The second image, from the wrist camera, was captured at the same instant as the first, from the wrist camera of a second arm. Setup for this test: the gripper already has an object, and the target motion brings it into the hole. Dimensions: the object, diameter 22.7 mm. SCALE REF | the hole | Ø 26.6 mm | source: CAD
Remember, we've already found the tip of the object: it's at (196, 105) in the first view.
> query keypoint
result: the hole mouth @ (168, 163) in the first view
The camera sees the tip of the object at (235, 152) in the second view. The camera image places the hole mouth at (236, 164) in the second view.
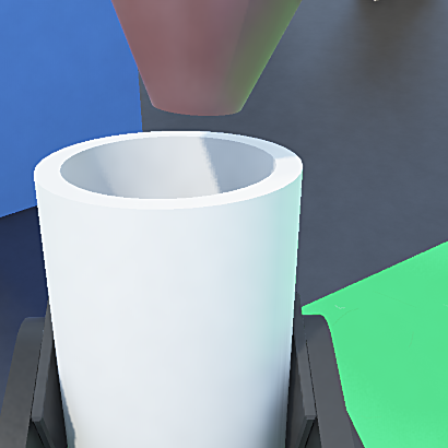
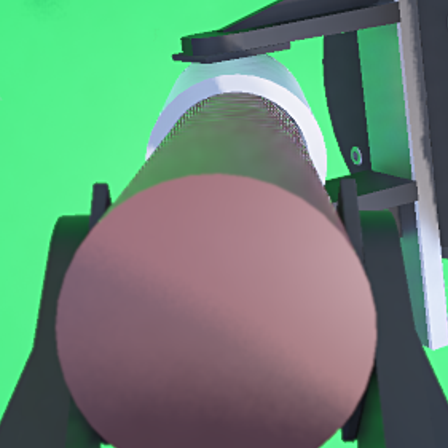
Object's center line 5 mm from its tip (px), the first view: (199, 61)
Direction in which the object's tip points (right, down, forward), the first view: [-0.05, 0.90, 0.44]
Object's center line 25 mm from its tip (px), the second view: (233, 175)
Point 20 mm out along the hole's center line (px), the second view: (236, 191)
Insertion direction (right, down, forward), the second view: [0.01, -0.19, 0.98]
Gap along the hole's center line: 7 mm
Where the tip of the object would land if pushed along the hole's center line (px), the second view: (235, 144)
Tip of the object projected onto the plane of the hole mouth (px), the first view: (197, 163)
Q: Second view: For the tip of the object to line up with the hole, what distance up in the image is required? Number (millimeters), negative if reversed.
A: -4
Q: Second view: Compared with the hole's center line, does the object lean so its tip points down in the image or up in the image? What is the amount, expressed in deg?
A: 4° down
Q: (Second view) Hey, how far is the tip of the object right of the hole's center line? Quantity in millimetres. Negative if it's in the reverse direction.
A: 0
